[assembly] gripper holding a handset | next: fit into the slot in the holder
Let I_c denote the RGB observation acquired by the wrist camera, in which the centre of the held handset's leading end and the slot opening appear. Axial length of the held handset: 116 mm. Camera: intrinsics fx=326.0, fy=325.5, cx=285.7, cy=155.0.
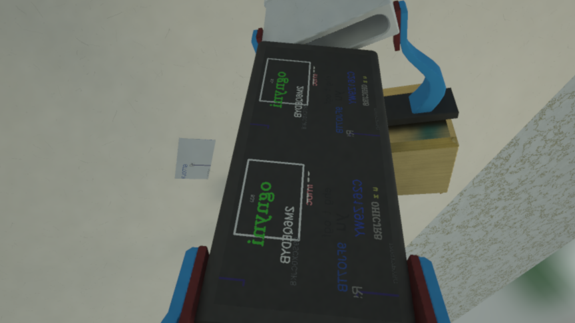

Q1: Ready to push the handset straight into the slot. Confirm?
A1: Not yet. Swing the handset's rear end 4.8 degrees farther from the camera, pivoting on its tip. Roll it 31.3 degrees counterclockwise, as seen from its rear end. Move the handset 0.40 cm right and 0.18 cm closer to the camera. Then slide it straight in.
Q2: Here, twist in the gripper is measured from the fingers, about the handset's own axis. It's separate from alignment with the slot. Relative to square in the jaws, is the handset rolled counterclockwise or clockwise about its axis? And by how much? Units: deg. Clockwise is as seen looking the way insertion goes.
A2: 2.0 degrees clockwise
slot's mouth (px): [325, 46]
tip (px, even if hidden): [317, 52]
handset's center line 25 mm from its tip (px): [315, 89]
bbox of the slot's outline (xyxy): [271, 15, 388, 72]
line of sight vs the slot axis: 39.0 degrees
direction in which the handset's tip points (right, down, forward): [0.08, -0.79, 0.60]
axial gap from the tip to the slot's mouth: 0.15 cm
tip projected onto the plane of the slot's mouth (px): [317, 50]
